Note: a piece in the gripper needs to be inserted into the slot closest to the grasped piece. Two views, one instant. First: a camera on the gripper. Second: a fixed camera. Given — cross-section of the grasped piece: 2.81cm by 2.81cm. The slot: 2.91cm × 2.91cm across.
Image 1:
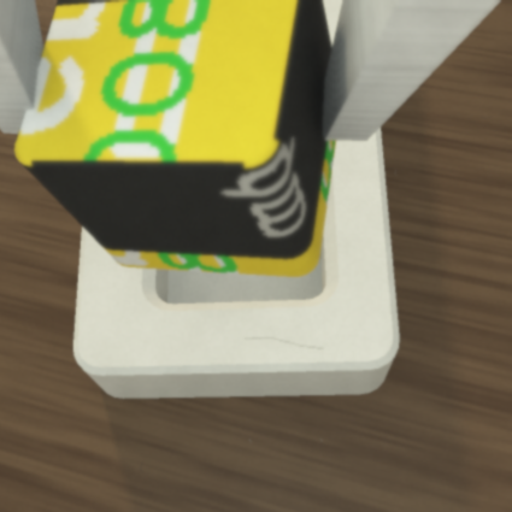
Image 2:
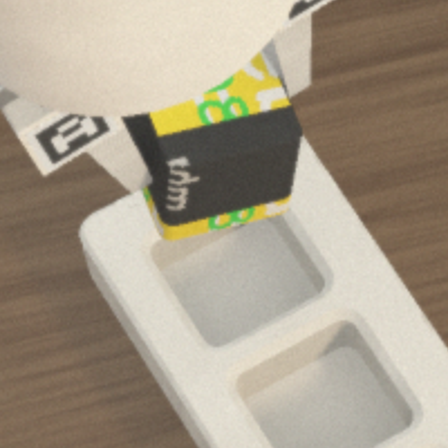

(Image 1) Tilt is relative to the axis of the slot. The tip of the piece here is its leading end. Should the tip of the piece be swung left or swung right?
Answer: It should be swung left.
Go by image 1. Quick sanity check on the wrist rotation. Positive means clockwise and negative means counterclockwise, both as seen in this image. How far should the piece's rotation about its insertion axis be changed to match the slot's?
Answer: -10°
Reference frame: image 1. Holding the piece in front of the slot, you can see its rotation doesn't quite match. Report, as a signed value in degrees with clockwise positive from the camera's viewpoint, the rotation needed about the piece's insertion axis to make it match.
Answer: -10 degrees
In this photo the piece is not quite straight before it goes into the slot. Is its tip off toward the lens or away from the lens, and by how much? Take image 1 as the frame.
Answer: Toward the lens, 2°
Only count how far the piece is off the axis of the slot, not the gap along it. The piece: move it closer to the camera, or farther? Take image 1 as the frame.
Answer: Farther
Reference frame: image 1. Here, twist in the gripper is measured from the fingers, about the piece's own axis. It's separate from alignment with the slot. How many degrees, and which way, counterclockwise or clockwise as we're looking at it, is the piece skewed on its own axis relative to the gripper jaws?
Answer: 10 degrees clockwise
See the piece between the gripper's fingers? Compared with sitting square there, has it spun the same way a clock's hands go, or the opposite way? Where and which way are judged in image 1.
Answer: It has spun the same way as a clock's hands, by 10°.
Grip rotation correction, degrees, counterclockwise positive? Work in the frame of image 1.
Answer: +10°
